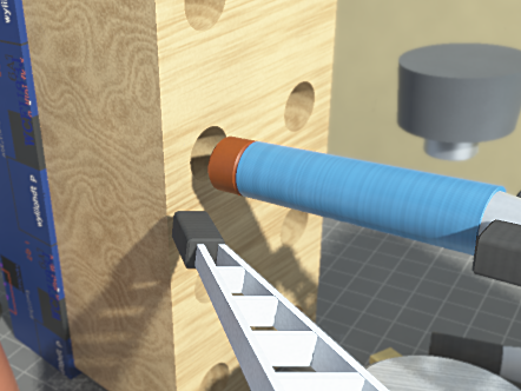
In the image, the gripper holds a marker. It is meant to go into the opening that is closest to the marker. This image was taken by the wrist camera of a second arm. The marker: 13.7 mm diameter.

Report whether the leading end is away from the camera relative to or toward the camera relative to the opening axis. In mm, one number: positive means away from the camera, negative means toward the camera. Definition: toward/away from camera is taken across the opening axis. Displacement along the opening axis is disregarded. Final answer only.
-2.5

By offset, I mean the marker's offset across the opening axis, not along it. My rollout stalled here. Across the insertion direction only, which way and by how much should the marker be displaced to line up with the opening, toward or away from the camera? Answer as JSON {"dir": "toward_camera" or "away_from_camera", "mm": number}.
{"dir": "away_from_camera", "mm": 2.5}

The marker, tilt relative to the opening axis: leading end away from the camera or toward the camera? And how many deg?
Toward, 1 deg
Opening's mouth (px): [209, 153]
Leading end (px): [222, 162]
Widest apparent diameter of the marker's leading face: 47 px
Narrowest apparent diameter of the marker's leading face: 27 px
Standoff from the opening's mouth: 6.5 mm
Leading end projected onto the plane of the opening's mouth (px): [202, 156]
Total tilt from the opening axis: 4 deg
